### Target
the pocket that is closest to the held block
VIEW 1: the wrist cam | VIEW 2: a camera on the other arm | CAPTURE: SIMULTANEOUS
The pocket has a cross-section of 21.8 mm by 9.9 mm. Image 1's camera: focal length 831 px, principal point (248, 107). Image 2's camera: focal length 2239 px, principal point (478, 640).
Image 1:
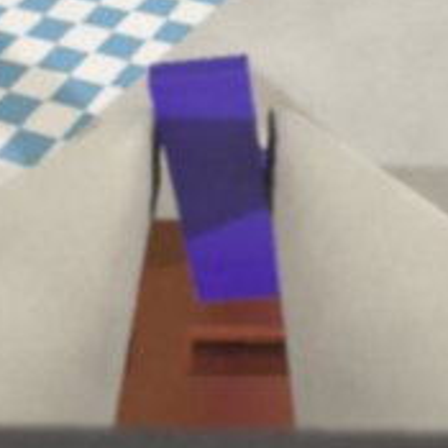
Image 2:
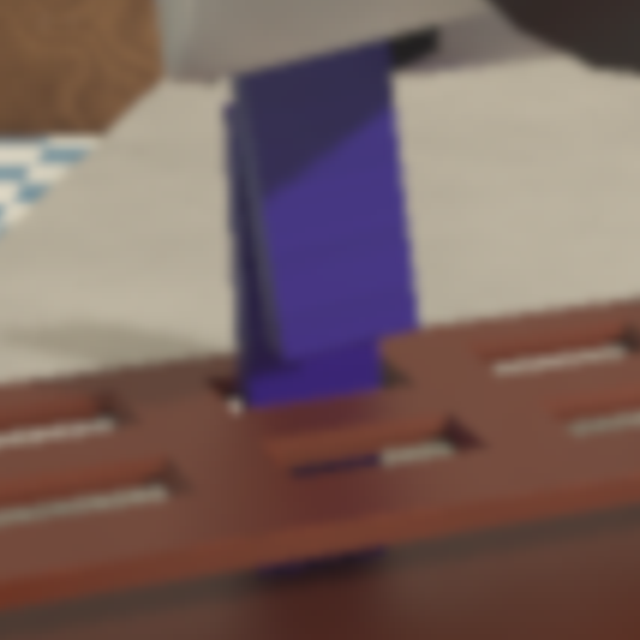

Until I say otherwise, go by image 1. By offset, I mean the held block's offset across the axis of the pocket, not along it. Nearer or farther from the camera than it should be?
farther

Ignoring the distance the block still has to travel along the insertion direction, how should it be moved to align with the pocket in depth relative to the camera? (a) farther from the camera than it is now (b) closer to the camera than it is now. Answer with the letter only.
b

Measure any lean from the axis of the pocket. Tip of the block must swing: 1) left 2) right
1
